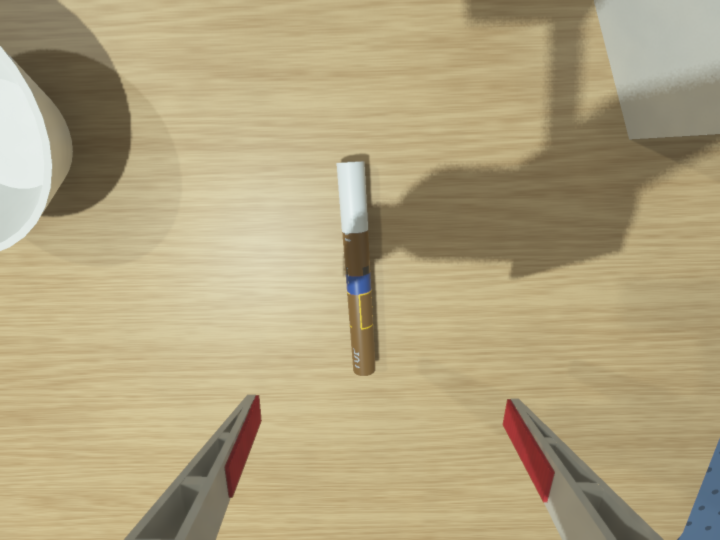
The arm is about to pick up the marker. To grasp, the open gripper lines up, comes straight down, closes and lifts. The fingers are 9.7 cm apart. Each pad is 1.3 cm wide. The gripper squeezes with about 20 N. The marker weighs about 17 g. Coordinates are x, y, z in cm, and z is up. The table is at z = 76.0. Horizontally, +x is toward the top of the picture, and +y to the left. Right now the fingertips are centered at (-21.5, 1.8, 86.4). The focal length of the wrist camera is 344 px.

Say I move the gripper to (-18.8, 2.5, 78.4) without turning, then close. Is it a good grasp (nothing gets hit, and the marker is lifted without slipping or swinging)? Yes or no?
No

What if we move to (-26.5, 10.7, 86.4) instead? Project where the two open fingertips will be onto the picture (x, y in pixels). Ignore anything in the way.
(72, 499) and (290, 503)

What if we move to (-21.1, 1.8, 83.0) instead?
(279, 353) and (477, 356)

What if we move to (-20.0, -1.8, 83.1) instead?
(352, 333) and (556, 337)
